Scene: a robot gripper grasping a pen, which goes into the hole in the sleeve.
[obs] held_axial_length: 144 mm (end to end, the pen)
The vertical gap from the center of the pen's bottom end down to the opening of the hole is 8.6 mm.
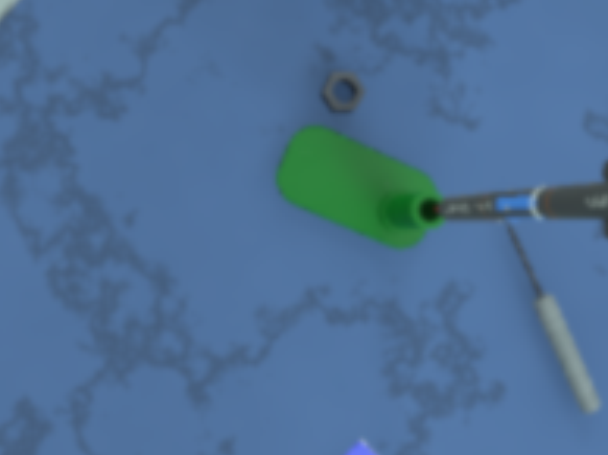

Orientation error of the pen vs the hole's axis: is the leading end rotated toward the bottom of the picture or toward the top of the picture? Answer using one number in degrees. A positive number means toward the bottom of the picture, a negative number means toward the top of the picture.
0
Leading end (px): (437, 209)
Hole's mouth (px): (430, 210)
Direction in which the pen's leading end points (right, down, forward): [-0.29, -0.01, 0.96]
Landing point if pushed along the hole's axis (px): (430, 210)
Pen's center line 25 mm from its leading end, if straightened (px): (463, 207)
